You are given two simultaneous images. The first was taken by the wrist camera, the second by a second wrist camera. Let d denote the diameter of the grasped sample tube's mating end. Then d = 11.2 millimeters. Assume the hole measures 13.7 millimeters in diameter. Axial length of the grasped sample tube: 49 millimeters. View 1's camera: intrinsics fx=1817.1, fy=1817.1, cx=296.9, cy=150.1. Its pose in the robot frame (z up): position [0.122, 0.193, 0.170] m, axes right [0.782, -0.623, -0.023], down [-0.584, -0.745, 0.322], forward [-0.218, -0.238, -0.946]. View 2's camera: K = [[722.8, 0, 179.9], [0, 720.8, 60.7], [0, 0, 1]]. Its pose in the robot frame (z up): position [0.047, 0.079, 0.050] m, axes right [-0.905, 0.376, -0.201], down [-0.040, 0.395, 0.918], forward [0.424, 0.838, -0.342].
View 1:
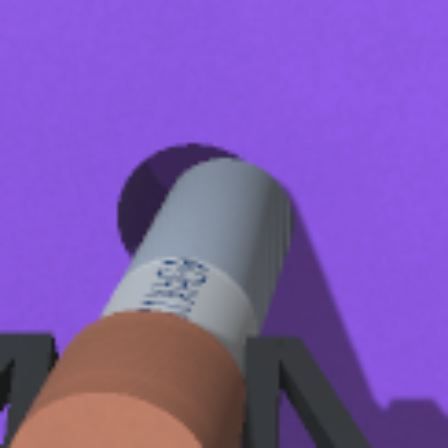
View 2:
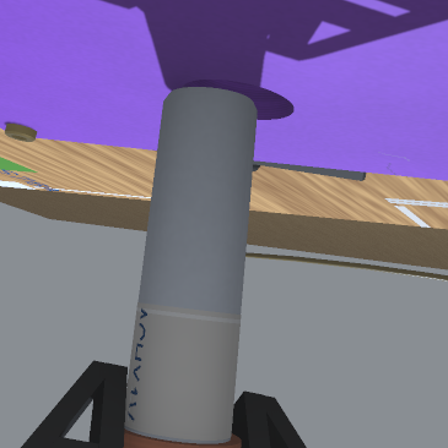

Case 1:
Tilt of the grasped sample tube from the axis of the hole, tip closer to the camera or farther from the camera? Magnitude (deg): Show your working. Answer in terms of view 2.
If it were straight, the grasped sample tube would be seen about 73° from end-on
It's seen about 74° from end-on
Its tail end leans 74 - 73 = 1° farther from the camera, so its tip points closer to the camera
Final answer: Closer, 1°
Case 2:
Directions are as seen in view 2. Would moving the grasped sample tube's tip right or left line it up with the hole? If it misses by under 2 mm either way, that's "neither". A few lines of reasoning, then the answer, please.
Tip at [210, 99], hole at [237, 100]
Gap along the axis ≈ 0.6 mm
Pushed straight in, it lands at [211, 94]
Its miss has a component of 25.8 px left
Scale that way ≈ 8.38 px/mm
Offset = 25.8 / 8.38 = 3.1 mm
Final answer: Right
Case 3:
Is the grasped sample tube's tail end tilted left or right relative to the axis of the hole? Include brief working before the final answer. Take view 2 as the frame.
Tip at [210, 99]
30 mm back along its center line: [182, 369]
If it were straight, that would be at [157, 366]
The difference has a component of 25.4 px right
At about 9.49 px/mm, that's 25.4 / 9.49 = 2.7 mm
Its tail end leans asin(2.7 / 30) = 5° that way, so its tip points left
Final answer: Right
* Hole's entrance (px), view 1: [195, 218]
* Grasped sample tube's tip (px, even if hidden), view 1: [230, 216]
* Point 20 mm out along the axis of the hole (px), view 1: [175, 312]
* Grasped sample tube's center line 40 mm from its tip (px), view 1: [137, 428]
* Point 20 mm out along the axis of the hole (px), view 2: [205, 270]
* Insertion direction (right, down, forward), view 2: [0.20, -0.92, 0.34]
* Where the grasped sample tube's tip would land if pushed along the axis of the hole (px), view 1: [230, 213]
